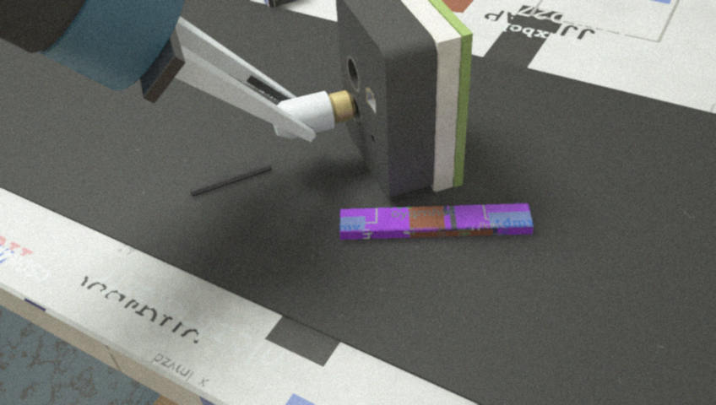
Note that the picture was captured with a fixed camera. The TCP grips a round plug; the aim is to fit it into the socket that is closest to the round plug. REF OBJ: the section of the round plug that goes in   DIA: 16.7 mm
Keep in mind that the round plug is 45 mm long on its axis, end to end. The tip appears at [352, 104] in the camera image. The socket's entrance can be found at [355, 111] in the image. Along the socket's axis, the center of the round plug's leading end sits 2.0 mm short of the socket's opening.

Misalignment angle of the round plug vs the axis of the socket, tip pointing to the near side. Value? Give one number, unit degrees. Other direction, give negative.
+1

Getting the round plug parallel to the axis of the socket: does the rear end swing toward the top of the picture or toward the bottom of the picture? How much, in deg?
Down, 1 degree

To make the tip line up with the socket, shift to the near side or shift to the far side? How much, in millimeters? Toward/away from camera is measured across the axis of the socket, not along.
Hard to tell from this view: somewhere between 0.0 mm and 10.0 mm to the far side. I'd look again from closer, or from another side.

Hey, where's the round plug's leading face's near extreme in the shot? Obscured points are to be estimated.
[354, 103]

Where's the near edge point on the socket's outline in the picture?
[359, 110]

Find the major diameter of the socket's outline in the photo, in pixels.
30 px

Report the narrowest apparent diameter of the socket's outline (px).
7 px

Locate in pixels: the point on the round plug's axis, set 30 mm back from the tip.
[301, 116]

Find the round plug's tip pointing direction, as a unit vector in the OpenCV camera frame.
[0.95, -0.26, 0.20]

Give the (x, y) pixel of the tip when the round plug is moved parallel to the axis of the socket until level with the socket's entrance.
[355, 103]
